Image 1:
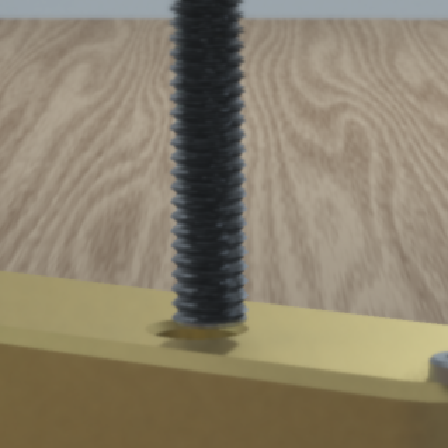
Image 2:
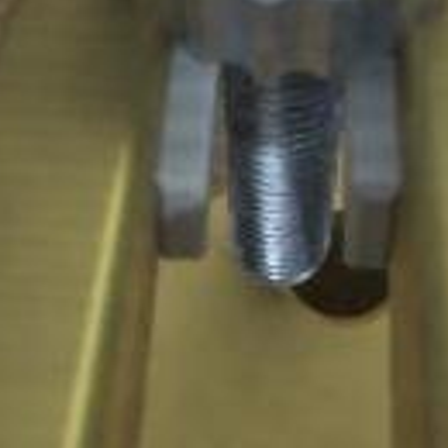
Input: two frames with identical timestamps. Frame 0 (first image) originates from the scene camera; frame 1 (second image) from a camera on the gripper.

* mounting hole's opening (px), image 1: (196, 328)
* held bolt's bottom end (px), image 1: (210, 321)
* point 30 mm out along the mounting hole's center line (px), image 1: (195, 43)
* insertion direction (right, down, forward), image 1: [0.00, 0.98, 0.19]
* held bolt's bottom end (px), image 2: (279, 239)
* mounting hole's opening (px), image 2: (342, 259)
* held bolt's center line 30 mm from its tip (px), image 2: (284, 57)
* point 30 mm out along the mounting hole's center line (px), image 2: (370, 92)
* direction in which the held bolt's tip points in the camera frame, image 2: [-0.03, 0.52, 0.85]
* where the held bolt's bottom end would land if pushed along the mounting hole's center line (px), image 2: (279, 247)
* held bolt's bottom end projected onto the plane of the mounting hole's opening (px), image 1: (210, 338)

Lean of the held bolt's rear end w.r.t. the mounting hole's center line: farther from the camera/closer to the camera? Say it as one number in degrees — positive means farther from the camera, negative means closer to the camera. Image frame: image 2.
+1

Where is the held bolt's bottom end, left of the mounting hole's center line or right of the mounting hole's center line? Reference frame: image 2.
left

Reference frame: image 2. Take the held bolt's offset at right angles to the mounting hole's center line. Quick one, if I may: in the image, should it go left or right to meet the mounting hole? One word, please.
right

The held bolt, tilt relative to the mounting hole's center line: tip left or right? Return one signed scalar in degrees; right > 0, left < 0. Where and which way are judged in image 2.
+1

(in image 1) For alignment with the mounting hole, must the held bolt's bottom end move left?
yes

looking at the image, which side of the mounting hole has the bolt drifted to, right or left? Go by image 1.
right
